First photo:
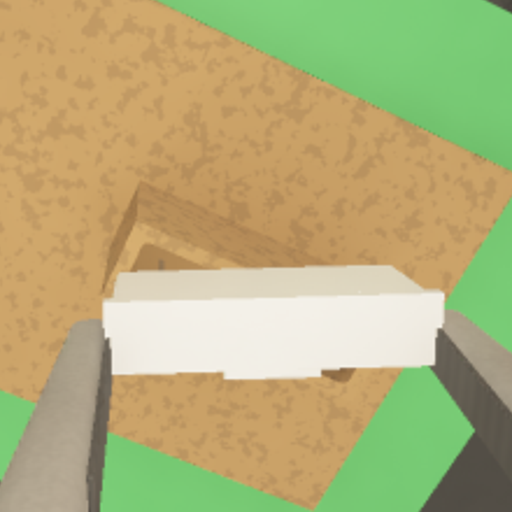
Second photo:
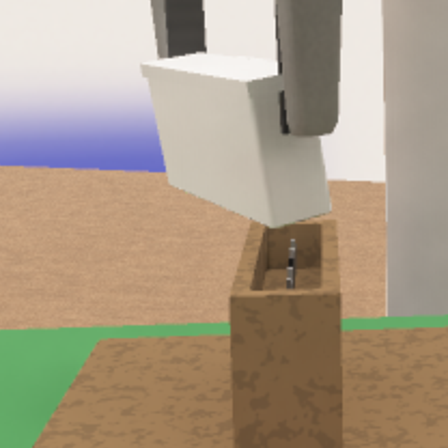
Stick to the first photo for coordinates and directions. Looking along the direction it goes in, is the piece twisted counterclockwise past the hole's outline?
Yes.
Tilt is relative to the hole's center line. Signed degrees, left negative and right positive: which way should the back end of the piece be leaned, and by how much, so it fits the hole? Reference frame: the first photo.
-3°
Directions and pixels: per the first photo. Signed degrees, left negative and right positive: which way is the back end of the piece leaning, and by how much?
+3°
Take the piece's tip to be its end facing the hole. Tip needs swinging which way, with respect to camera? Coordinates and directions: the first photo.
Toward the camera.
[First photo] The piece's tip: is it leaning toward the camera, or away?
away
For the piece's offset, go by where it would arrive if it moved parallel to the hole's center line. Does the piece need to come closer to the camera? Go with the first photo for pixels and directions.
No.
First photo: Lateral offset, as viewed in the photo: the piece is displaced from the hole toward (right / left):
Right
